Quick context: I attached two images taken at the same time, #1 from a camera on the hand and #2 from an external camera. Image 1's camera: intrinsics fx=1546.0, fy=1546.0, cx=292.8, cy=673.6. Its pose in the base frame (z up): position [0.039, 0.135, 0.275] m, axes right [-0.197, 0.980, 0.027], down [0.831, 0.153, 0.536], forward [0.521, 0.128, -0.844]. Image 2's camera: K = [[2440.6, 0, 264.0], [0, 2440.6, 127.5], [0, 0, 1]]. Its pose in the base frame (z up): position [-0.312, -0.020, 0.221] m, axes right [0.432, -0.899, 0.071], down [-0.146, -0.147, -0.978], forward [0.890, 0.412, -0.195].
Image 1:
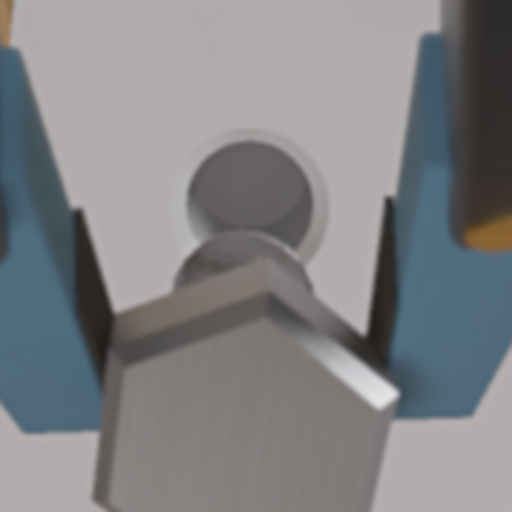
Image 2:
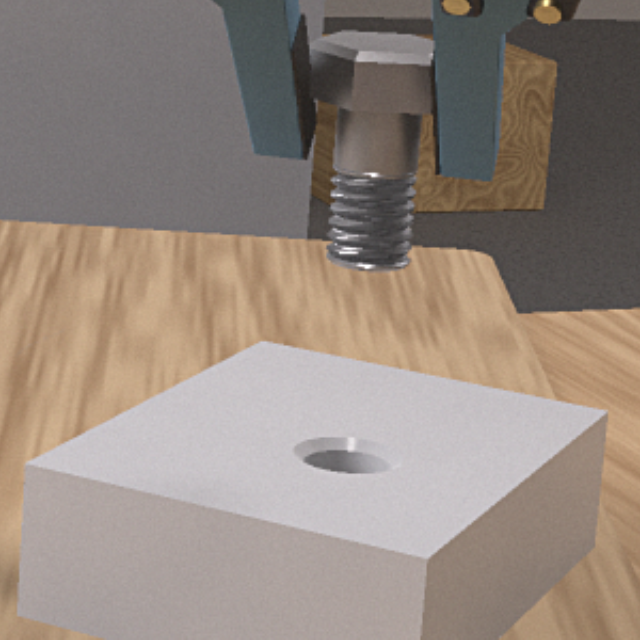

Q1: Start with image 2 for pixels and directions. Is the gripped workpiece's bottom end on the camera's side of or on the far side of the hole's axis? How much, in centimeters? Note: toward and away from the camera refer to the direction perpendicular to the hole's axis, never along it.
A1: 0.12 cm to the camera's side
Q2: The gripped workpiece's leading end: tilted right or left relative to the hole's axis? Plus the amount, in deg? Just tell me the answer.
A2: 0°
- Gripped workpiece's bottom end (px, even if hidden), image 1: (242, 299)
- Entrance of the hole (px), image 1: (249, 210)
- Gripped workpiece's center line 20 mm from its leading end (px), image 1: (242, 366)
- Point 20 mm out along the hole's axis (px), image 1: (250, 258)
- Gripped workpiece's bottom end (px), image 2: (367, 261)
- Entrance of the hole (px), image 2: (348, 454)
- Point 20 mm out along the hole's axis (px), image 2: (356, 352)
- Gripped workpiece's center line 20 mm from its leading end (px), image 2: (376, 156)
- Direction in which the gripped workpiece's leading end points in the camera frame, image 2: [-0.07, 0.98, 0.20]
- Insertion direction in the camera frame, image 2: [-0.07, 0.98, 0.20]
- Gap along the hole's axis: 3.80 cm
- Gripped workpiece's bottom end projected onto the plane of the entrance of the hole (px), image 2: (351, 457)
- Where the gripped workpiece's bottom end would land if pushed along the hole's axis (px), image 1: (242, 202)
